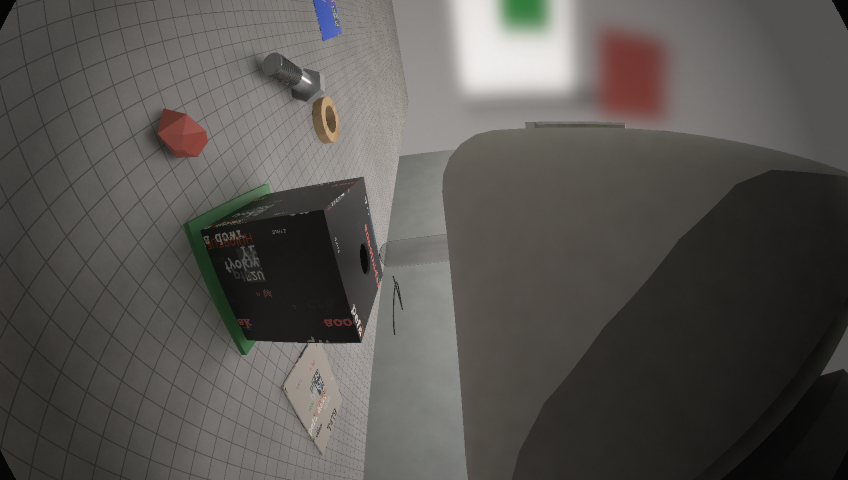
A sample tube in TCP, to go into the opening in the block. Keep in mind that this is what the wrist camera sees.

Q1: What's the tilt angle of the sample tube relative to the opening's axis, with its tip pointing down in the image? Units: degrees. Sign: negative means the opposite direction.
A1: 1.5
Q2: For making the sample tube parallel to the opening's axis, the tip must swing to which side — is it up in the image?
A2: Yes
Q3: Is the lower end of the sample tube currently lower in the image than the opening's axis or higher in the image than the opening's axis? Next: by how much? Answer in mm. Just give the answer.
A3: Higher, 0.6 mm
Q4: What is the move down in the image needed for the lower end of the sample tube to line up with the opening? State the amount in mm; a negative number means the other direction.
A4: 0.6
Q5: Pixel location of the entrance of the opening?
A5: (365, 258)
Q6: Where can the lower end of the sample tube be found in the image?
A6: (379, 255)
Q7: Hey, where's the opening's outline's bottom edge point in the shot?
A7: (366, 273)
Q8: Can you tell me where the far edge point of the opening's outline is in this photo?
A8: (369, 258)
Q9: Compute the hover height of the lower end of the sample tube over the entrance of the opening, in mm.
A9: 6.9 mm
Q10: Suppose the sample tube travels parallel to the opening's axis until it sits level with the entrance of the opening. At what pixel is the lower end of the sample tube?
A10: (366, 257)
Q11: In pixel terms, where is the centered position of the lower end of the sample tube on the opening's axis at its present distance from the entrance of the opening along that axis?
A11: (379, 257)
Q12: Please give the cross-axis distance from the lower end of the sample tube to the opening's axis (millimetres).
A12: 1.5 mm
